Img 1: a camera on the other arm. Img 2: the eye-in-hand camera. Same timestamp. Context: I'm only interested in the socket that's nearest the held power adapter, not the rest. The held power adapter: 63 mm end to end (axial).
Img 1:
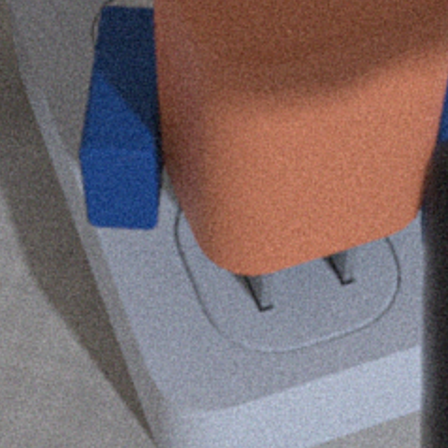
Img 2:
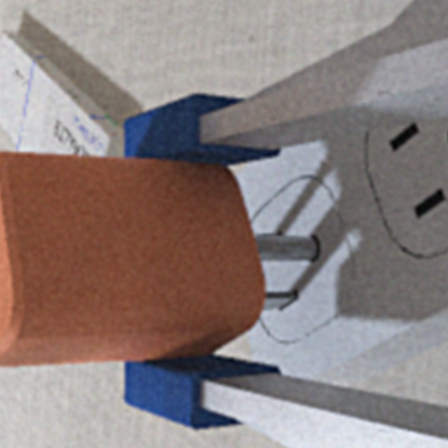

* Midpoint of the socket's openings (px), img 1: (285, 249)
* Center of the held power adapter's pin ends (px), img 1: (285, 249)
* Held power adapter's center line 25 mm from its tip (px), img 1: (292, 148)
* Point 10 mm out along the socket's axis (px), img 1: (288, 211)
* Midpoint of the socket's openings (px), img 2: (294, 260)
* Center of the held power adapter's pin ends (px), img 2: (293, 261)
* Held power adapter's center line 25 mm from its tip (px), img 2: (186, 261)
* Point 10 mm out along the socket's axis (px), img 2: (254, 260)
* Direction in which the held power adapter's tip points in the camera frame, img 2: [0.94, 0.00, 0.35]
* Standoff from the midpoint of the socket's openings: 0.2 mm
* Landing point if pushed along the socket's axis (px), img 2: (294, 261)
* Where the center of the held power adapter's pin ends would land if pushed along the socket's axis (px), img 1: (285, 249)
